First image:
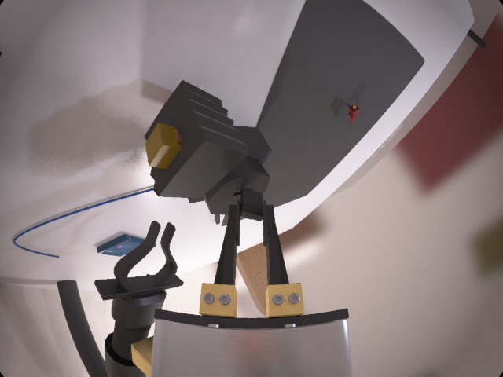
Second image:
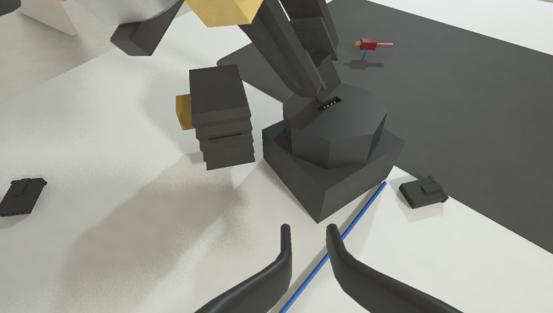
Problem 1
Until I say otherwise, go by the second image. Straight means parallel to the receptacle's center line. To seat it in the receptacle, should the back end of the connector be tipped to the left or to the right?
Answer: right

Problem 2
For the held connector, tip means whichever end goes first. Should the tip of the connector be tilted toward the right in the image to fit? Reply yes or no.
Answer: no

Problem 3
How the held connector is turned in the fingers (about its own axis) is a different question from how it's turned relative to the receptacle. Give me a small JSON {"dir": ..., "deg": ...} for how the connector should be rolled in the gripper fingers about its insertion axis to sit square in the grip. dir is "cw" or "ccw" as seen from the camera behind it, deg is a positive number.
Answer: {"dir": "ccw", "deg": 28}

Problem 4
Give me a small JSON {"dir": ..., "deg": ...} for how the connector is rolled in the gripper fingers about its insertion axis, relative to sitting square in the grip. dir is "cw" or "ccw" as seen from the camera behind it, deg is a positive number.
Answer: {"dir": "cw", "deg": 28}

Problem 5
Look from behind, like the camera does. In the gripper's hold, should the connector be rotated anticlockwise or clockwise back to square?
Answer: It should be rotated anticlockwise by 28 degrees.

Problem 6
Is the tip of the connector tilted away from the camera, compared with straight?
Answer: Yes

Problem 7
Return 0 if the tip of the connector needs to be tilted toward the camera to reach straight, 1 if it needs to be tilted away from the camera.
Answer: 0

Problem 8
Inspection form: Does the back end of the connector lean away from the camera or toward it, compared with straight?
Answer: The back end leans 23° toward the camera.

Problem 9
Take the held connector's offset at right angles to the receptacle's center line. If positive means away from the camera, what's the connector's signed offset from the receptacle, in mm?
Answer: +6 mm

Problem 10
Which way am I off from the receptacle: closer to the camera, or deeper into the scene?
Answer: Deeper into the scene.

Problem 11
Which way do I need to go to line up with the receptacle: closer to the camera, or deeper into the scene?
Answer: Closer to the camera.
